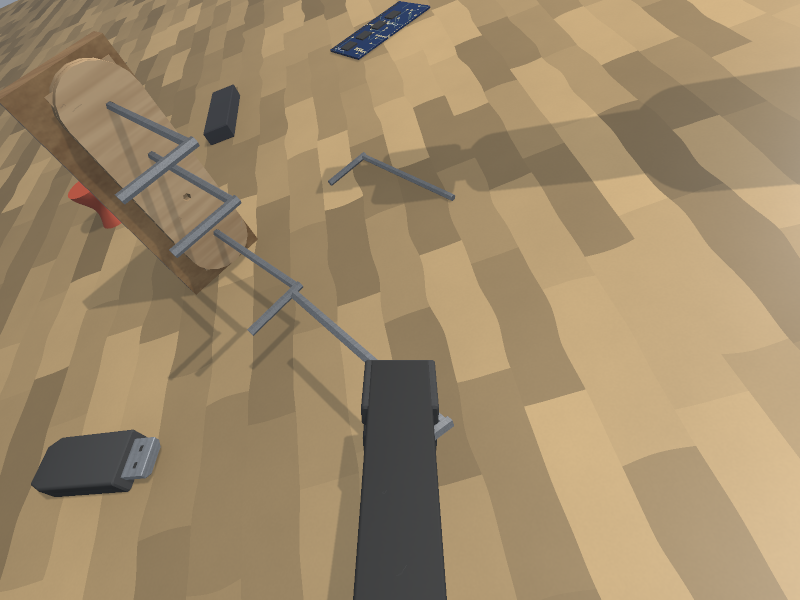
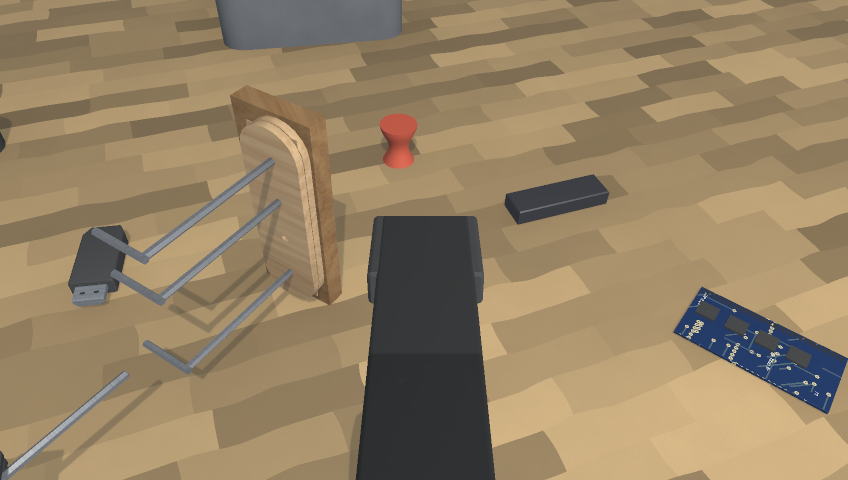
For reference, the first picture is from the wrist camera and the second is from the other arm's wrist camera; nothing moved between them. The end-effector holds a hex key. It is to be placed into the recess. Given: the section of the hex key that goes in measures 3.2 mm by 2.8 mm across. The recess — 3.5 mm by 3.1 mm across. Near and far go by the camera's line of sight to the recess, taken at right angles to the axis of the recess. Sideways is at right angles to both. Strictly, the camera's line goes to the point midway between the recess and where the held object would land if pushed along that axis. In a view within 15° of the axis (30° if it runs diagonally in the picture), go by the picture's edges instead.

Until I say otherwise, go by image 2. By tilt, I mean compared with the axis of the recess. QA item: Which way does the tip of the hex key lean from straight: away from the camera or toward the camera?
The tip leans 5° toward the camera.
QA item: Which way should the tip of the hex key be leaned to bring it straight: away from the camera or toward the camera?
The tip should be leaned 5° away from the camera.
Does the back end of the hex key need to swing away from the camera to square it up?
No
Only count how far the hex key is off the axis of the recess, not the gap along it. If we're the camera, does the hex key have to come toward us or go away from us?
toward us
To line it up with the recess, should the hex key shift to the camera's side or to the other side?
the camera's side
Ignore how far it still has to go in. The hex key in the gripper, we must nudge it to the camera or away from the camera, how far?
To the camera, 9 mm.
